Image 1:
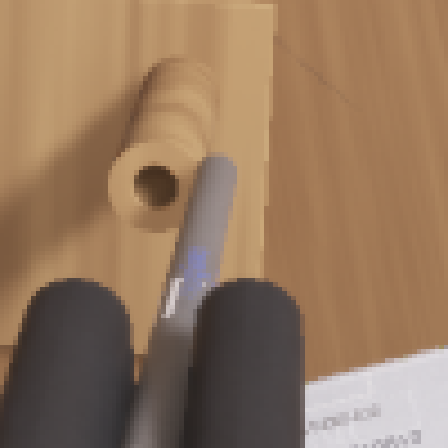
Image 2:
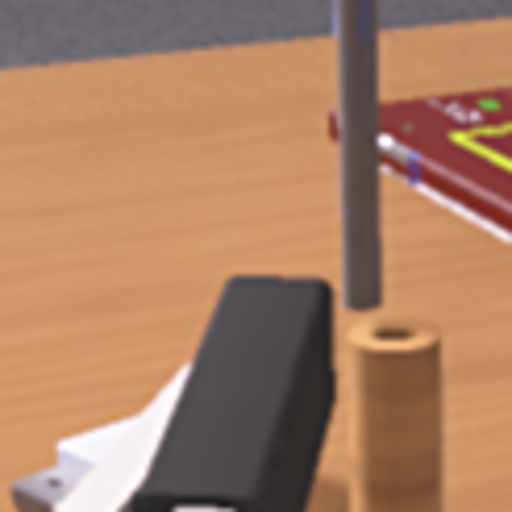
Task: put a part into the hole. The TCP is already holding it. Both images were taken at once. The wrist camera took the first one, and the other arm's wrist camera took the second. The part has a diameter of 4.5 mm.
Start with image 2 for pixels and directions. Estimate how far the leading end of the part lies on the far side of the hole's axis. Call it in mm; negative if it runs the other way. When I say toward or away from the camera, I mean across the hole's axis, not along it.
6
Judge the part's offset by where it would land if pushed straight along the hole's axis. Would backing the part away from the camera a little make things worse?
Yes
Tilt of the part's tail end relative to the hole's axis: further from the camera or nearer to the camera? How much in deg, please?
1° nearer
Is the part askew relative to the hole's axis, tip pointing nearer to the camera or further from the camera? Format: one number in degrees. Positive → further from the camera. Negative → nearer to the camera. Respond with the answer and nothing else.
1
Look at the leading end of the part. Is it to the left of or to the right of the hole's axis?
Left
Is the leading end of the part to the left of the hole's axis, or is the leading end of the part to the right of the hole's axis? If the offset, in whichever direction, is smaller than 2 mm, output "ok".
Left
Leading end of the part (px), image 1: [217, 173]
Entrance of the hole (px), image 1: [155, 187]
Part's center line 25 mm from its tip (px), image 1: [198, 252]
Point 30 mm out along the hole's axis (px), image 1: [129, 284]
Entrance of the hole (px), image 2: [394, 333]
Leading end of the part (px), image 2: [362, 304]
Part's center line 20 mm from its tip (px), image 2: [359, 128]
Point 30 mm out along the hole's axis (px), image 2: [388, 60]
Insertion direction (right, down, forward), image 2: [-0.01, 0.93, 0.36]
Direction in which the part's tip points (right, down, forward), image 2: [-0.02, 0.93, 0.38]
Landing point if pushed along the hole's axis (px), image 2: [362, 315]
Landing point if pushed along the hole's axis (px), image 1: [217, 170]
